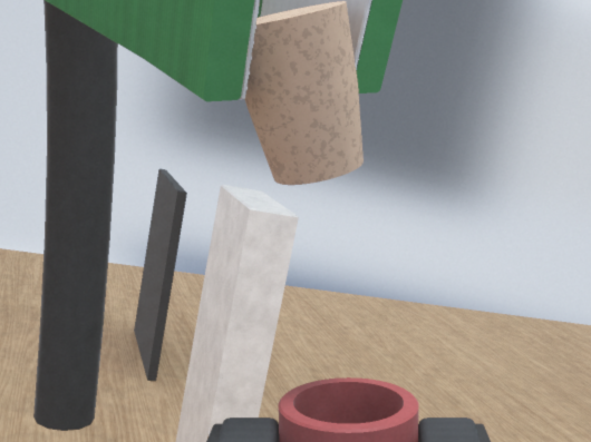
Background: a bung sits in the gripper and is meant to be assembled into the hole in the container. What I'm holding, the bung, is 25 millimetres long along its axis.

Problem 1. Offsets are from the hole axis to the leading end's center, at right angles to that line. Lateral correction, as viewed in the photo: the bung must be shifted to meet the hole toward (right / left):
Right
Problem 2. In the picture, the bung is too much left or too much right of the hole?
Too much left
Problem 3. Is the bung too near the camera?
No
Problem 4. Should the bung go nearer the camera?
Yes
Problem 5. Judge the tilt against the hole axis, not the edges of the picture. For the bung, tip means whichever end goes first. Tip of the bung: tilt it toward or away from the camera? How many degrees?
Toward, 9°
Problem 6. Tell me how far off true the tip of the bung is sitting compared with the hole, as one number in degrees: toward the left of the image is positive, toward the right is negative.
-11°
